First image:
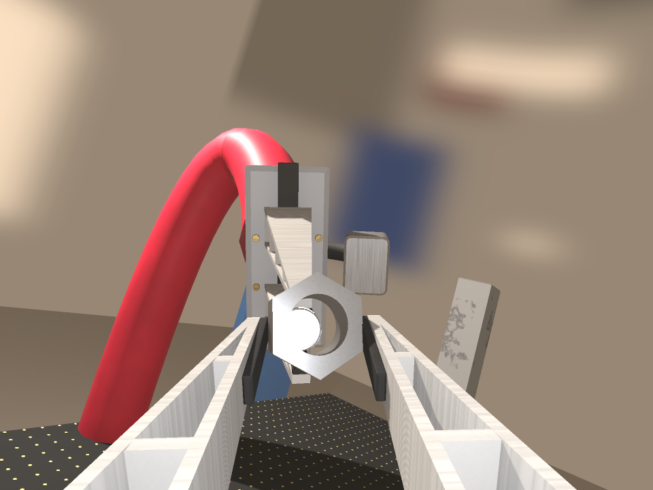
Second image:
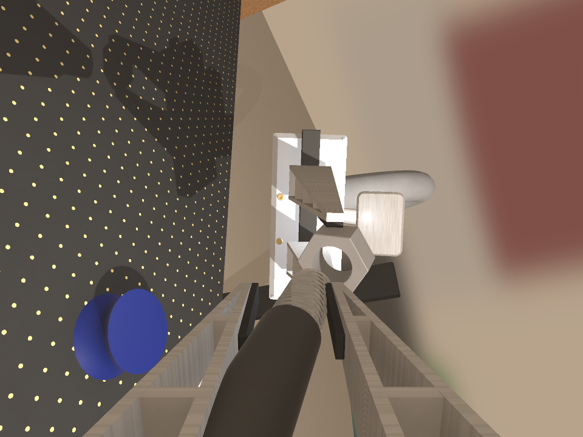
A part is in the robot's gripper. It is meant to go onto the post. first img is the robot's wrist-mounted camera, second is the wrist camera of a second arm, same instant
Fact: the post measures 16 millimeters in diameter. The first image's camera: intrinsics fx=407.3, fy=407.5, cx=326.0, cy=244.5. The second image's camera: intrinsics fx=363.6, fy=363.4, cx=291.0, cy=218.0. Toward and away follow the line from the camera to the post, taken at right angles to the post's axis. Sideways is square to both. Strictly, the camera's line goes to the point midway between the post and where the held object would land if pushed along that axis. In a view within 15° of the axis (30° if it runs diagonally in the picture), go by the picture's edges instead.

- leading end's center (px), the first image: x=309, y=325
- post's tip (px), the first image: x=299, y=329
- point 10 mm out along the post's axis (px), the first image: x=302, y=334
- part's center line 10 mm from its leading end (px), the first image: x=316, y=324
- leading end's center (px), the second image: x=331, y=265
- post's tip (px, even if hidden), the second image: x=311, y=288
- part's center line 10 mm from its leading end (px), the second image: x=338, y=256
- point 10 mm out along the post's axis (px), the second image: x=316, y=278
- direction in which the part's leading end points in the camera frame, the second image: [-0.40, 0.30, -0.87]
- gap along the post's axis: 20.4 mm
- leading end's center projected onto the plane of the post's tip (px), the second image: x=323, y=285
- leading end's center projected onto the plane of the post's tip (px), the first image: x=304, y=317
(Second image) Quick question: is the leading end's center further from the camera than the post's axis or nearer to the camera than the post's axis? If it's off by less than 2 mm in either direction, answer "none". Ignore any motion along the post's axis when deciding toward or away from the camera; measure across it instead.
nearer
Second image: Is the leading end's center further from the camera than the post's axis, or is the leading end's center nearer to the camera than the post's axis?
nearer
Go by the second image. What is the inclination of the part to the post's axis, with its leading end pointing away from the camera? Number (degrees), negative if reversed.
9
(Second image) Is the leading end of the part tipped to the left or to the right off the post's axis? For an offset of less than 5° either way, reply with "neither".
left
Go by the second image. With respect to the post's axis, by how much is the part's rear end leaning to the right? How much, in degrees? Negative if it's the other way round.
7
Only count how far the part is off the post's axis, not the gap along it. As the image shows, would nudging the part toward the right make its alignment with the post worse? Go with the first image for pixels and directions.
Yes
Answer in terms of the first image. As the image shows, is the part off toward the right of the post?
Yes
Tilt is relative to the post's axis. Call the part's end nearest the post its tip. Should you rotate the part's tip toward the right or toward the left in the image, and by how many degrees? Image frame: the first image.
Toward the right, 6°
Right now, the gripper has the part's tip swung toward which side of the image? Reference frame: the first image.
Left
